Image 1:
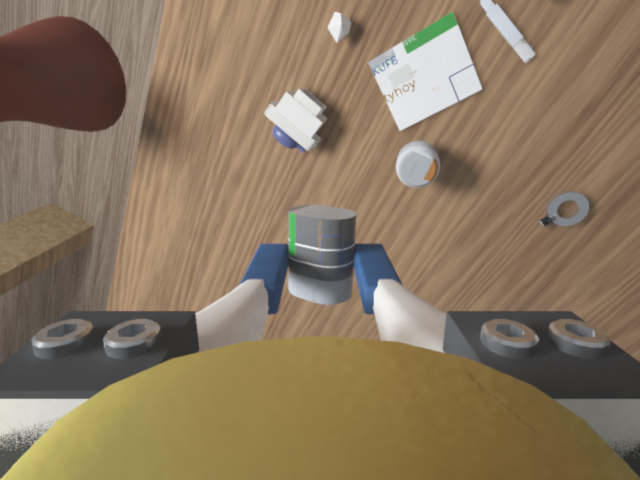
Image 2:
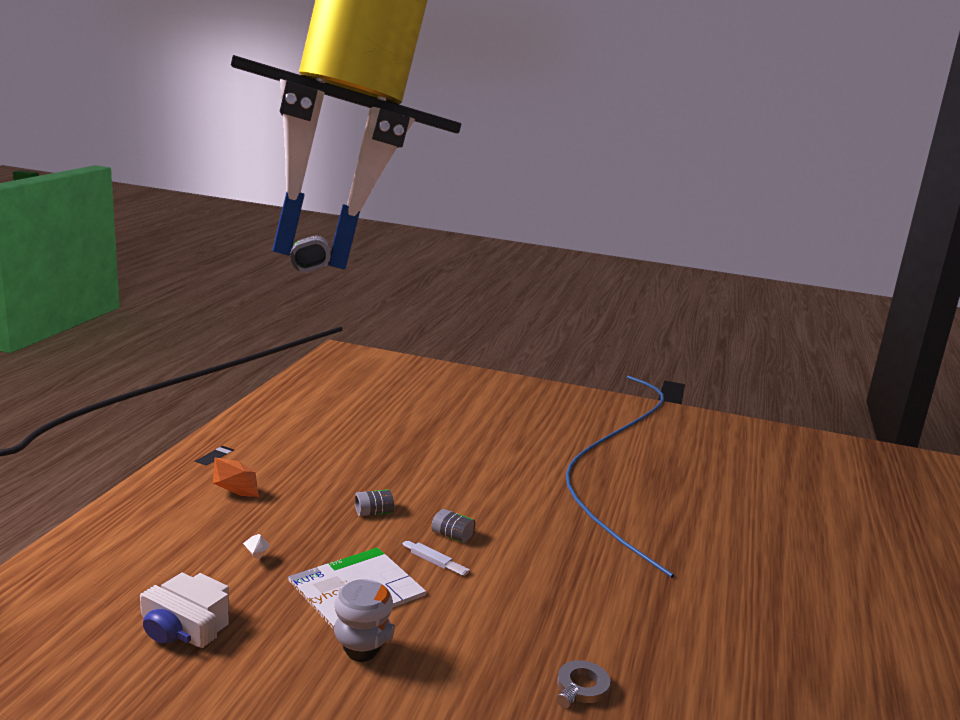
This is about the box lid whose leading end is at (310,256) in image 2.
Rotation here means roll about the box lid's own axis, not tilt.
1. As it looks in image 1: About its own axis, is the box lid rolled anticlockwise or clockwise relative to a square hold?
clockwise

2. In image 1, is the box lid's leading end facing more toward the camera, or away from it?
away

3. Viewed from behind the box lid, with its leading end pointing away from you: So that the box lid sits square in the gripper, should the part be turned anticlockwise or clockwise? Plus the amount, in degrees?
anticlockwise, 31°

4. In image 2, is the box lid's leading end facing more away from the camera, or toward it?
toward

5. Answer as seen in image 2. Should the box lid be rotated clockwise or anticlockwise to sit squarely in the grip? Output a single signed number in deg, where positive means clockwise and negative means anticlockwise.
31
